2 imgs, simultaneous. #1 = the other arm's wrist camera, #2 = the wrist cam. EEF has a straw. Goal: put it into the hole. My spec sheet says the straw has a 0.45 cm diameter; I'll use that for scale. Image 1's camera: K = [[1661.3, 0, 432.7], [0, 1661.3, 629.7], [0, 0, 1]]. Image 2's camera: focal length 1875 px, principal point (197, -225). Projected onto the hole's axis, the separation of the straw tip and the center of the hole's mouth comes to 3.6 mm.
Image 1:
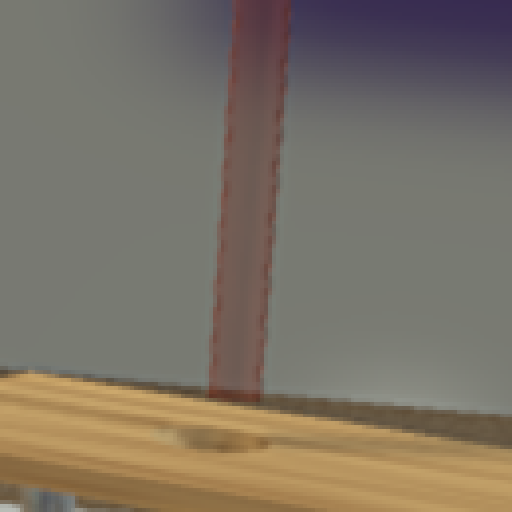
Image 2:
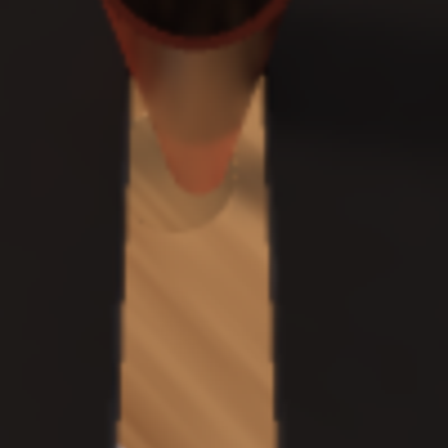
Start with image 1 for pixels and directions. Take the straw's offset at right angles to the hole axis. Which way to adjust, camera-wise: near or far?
Near.

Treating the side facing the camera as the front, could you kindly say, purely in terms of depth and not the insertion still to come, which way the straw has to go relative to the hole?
Toward the front

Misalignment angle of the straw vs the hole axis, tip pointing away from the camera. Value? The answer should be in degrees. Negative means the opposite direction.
0.1
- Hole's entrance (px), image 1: (210, 439)
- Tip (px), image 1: (234, 397)
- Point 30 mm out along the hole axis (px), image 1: (236, 67)
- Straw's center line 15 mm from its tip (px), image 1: (247, 216)
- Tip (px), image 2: (198, 166)
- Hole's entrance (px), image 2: (174, 168)
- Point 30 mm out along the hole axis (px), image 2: (169, 150)
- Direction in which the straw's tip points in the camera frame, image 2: [0.00, 0.24, 0.97]
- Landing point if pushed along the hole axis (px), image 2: (198, 168)
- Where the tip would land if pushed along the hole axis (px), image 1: (231, 439)
